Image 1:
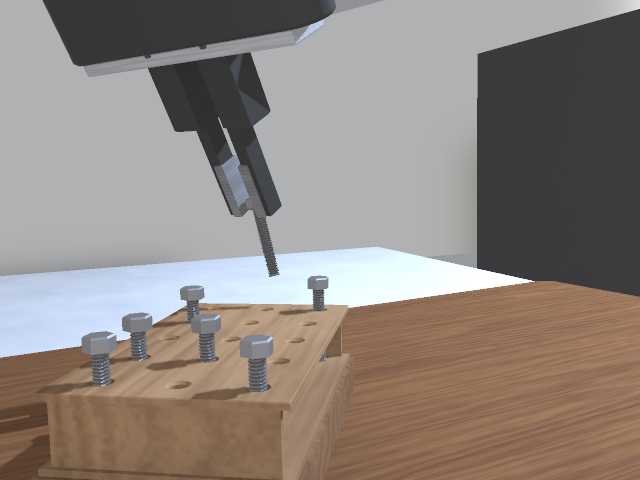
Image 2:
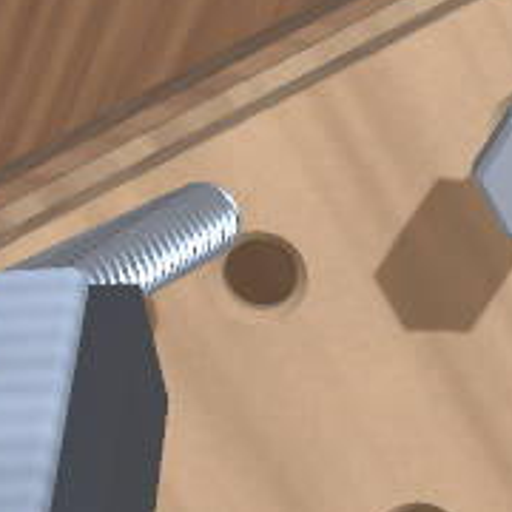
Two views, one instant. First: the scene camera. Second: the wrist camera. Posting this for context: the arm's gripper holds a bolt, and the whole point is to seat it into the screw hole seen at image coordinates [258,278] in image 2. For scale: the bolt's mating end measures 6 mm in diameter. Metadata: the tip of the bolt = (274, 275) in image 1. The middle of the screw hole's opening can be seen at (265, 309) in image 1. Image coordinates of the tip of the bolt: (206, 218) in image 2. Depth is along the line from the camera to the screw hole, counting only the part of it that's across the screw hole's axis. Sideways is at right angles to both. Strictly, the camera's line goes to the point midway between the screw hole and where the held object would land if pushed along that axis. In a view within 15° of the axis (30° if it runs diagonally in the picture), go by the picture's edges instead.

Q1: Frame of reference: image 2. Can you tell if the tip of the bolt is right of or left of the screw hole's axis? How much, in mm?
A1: 5.6 mm left
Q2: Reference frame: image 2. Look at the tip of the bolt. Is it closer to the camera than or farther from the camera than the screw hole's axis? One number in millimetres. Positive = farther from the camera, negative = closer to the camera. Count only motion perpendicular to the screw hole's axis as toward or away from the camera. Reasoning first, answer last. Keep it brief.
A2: Image 2: tip at (206, 218), screw hole at (258, 278)
Image 1: tip at (274, 275), screw hole at (265, 309)
Let g be the gap along the axis, d the offset away from image 2's camera, and s the offset to the right in image 2
s ≈ -5.6 mm
In image 2 it looks -2.9 mm out along the axis: 0.31 g + 0.95 d + 0.05 s = -2.9
In image 1 it looks 16.4 mm out along the axis: 0.98 g - 0.08 d - 0.2 s = 16.4
Solving: g = 15.0 mm, d = -7.6 mm
Answer: -7.6
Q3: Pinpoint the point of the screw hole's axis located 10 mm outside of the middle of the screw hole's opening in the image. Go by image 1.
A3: (264, 288)
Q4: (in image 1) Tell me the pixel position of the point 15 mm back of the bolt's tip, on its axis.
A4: (267, 246)
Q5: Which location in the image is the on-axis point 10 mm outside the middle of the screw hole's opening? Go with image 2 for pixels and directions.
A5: (244, 315)
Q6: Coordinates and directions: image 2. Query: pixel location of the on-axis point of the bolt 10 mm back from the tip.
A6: (143, 250)
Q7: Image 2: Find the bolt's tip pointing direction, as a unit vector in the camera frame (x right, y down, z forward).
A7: [0.25, -0.23, 0.94]
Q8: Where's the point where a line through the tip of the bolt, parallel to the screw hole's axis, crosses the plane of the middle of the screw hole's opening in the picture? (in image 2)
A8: (232, 170)
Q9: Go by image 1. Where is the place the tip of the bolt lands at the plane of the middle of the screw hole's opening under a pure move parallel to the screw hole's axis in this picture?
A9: (275, 305)
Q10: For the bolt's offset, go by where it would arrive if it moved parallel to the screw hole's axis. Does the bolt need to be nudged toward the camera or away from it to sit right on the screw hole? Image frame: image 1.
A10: Toward it
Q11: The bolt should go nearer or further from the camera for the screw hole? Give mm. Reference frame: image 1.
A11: Nearer, 8.2 mm.
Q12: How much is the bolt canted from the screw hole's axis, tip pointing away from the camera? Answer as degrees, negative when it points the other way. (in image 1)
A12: -13
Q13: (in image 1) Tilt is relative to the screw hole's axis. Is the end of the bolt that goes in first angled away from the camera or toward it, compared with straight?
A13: toward
